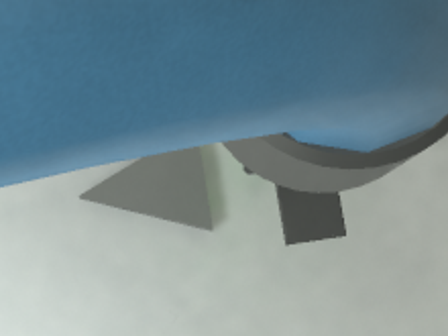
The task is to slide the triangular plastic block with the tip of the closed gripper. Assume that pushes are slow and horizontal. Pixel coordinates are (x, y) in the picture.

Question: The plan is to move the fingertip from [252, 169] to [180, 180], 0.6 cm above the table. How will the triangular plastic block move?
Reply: It slides along with almost no turn.
